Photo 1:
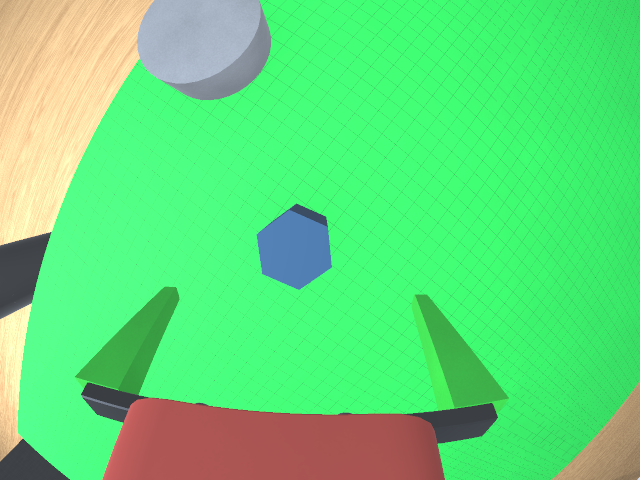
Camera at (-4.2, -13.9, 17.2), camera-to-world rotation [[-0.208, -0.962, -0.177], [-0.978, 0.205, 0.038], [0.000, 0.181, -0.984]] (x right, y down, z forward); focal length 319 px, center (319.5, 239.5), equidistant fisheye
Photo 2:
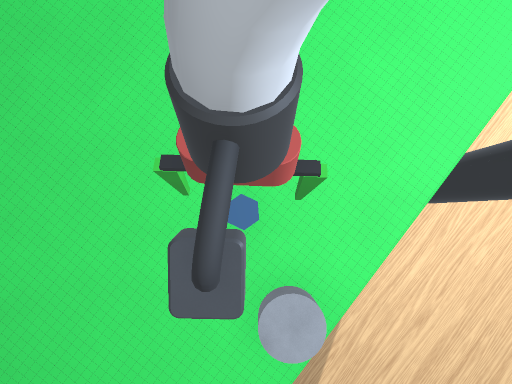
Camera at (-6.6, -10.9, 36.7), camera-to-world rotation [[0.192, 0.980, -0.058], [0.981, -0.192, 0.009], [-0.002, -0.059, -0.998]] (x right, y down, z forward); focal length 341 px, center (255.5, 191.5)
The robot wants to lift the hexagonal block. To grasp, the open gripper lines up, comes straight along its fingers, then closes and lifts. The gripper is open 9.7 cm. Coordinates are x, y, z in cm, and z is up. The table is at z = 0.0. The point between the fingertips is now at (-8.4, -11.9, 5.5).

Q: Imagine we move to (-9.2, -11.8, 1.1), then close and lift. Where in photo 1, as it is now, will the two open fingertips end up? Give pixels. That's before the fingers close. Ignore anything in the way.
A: (214, 279) and (391, 284)

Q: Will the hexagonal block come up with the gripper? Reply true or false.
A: false
